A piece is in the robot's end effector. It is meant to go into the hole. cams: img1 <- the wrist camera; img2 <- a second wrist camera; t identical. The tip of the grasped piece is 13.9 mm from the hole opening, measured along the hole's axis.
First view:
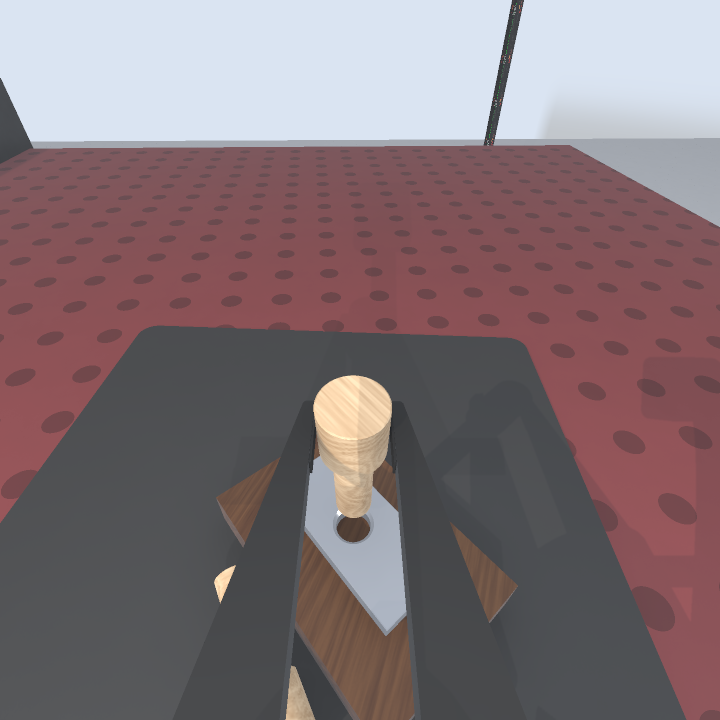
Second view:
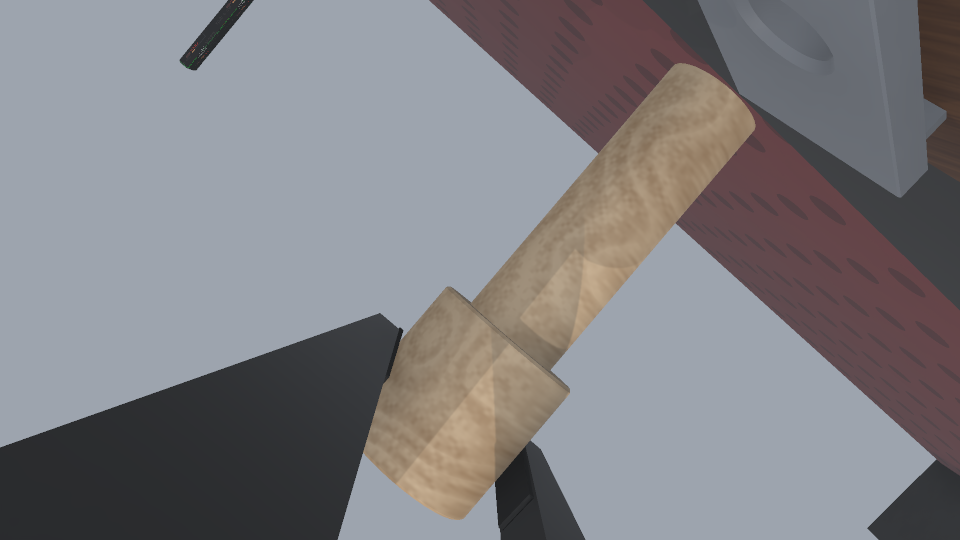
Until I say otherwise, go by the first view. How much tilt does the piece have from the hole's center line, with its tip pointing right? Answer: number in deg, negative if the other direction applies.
0
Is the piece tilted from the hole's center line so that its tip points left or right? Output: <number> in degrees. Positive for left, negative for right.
0
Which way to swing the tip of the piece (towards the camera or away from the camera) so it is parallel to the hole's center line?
towards
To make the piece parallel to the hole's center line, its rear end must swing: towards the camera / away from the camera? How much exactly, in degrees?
7° away
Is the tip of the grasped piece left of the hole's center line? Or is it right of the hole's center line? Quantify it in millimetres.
0.0 mm
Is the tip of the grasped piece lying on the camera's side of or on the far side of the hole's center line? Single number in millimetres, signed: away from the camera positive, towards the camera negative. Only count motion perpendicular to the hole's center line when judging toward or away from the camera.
4.6
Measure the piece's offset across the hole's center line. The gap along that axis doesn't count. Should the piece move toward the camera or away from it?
toward
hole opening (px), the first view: (353, 523)
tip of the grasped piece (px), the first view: (353, 500)
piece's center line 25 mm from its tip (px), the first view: (353, 476)
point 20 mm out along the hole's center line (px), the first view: (353, 502)
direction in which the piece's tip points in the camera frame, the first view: [-0.01, 0.67, 0.75]
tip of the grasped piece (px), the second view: (712, 99)
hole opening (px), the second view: (782, 31)
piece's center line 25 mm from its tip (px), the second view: (614, 214)
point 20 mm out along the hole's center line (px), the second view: (694, 127)
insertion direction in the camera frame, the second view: [0.66, -0.74, -0.11]
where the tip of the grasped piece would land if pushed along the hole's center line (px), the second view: (771, 34)
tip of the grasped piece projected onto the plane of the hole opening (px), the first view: (353, 514)
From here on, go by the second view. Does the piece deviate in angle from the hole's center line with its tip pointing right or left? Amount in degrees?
2° left
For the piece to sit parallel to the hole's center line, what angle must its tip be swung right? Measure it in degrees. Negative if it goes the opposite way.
2
